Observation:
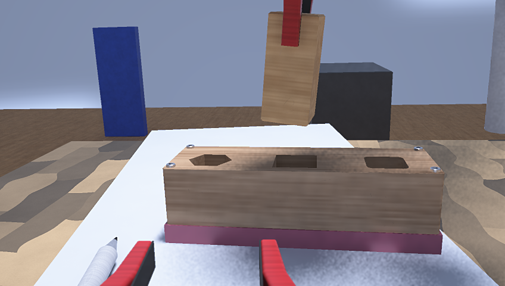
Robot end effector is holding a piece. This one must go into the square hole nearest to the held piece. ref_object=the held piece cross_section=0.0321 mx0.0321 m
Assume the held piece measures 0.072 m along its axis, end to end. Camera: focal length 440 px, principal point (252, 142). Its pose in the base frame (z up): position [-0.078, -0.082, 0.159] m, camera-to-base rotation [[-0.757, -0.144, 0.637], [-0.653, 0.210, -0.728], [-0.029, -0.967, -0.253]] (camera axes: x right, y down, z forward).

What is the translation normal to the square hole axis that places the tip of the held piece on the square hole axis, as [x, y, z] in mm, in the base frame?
[5.5, -15.9, 0.0]

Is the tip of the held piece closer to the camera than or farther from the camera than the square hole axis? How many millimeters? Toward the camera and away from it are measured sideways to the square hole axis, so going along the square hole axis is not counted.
Hard to tell from this view: somewhere between 22.0 mm closer and 11.0 mm closer. I'd look again from closer, or from another side.

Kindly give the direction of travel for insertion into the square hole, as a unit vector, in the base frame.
[0.00, 0.00, -1.00]

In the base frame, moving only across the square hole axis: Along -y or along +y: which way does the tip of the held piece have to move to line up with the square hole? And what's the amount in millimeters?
-y, 15.9 mm

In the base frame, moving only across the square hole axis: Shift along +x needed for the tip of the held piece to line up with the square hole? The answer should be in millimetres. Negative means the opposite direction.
5.5

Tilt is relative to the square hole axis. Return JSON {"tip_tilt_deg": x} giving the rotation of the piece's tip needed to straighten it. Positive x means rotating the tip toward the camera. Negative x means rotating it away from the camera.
{"tip_tilt_deg": 2.8}

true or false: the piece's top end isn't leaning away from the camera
true

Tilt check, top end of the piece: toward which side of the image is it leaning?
Right

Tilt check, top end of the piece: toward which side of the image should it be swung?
Left

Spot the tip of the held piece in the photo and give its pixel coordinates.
(288, 118)

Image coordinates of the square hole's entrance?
(295, 161)

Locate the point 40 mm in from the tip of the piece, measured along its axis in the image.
(293, 61)

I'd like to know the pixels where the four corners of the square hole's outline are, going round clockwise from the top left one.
(276, 154), (316, 155), (316, 168), (272, 167)

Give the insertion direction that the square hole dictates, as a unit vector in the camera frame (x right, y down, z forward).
[0.03, 0.97, 0.25]

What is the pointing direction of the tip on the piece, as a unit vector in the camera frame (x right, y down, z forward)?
[-0.06, 0.95, 0.31]

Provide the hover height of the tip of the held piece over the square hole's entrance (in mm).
36.2 mm

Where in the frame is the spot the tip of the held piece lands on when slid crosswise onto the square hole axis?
(295, 114)
